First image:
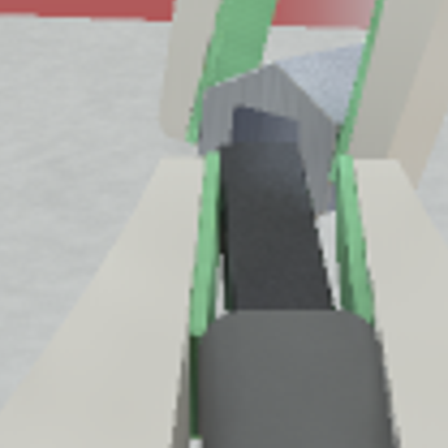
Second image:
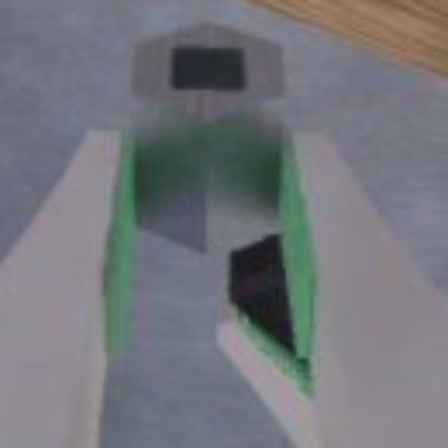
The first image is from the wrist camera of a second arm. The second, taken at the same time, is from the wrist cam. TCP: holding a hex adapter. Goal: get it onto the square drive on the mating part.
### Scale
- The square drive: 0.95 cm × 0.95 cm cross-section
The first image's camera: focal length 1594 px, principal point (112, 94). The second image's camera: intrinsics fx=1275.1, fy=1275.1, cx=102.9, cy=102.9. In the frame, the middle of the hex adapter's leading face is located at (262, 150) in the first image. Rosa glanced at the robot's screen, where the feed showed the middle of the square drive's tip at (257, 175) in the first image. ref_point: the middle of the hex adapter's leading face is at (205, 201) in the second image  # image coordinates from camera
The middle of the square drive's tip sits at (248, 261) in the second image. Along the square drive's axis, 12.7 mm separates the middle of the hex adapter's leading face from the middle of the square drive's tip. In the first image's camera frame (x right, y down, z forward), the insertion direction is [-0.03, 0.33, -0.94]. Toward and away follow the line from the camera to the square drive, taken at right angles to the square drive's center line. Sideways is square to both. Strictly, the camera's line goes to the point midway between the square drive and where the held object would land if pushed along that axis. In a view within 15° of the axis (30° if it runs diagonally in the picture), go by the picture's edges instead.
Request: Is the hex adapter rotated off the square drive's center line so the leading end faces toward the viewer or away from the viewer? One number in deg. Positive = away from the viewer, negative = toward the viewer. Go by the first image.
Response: -17
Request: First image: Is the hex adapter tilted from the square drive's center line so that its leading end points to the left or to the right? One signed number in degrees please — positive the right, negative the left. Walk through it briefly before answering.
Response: Leading end at (262, 150)
10 mm back along its center line: (304, 138)
If it were straight, that would be at (258, 122)
The difference has a component of 42.9 px to the right
At about 7.69 px/mm, that's 42.9 / 7.69 = 5.6 mm
Its back end leans asin(5.6 / 10) = 34° that way, so its leading end points to the left
Answer: -34
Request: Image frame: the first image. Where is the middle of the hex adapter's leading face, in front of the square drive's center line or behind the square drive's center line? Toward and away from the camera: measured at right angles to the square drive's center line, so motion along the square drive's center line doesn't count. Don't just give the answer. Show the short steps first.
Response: The first image: leading end at (262, 150), square drive at (257, 175)
The second image: leading end at (205, 201), square drive at (248, 261)
Let g be the gap along the axis, d the offset away from the first image's camera, and s the offset to the right in the first image
s ≈ 1.1 mm
In the first image it looks 3.0 mm out along the axis: 0.38 g - 0.92 d + 0.01 s = 3.0
In the second image it looks 10.1 mm out along the axis: 0.76 g + 0.47 d - 0.46 s = 10.1
Solving: g = 12.7 mm, d = 2.0 mm
Answer: Behind
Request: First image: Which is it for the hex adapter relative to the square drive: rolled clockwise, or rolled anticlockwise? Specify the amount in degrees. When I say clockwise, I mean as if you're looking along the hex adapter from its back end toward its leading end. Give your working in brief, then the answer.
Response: Across its leading end, its midline runs from (253, 232) to (272, 66)
Matched to the square drive, that would run from (258, 233) to (267, 65)
So it's rolled about 4° anticlockwise
Answer: 4° anticlockwise
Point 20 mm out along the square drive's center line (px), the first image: (249, 116)
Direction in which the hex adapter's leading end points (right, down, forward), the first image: [-0.62, 0.12, -0.78]
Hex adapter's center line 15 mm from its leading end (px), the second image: (207, 117)
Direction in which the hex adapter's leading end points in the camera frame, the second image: [0.03, 0.80, 0.59]
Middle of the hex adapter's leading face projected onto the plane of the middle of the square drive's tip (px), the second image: (256, 247)
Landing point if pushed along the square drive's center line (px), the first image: (269, 190)
